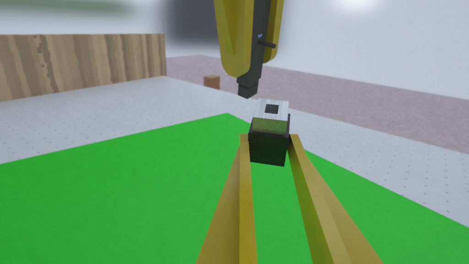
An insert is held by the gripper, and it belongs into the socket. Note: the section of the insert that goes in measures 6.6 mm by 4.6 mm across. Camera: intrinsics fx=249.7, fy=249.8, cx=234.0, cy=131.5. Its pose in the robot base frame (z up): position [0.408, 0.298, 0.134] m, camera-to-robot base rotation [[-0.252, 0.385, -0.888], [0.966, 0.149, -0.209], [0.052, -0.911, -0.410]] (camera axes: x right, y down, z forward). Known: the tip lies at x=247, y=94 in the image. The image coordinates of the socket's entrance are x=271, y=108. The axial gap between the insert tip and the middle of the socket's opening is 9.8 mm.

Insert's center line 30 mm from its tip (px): x=256, y=9
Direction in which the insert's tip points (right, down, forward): [-0.06, 0.80, 0.60]
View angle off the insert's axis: 62 deg
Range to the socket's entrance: 10.9 cm
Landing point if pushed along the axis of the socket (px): x=246, y=115

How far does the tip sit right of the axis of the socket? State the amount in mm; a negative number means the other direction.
-10.2

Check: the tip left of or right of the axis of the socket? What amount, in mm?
Left, 10.2 mm

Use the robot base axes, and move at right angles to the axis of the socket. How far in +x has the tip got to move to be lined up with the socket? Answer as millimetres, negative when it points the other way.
-7.8

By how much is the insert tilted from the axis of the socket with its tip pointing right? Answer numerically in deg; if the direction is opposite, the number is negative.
-4

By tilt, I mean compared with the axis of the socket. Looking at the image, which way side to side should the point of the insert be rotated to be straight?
Right

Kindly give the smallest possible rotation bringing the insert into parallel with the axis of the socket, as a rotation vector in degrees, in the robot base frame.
[4, 1, -1]

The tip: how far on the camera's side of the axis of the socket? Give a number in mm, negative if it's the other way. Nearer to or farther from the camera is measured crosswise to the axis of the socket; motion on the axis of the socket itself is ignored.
6.5

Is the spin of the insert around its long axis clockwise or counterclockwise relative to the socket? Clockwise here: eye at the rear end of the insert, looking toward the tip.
Clockwise

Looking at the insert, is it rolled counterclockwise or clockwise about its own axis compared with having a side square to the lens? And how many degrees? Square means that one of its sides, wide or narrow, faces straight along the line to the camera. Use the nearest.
Unclear from this view: probably between 43 deg clockwise and 15 deg clockwise. A closer look or another angle would help.

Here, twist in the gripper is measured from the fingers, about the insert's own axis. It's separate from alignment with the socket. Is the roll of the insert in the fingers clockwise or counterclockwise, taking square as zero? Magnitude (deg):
Unclear from this view: probably between 4 deg clockwise and 24 deg counterclockwise. A closer look or another angle would help.
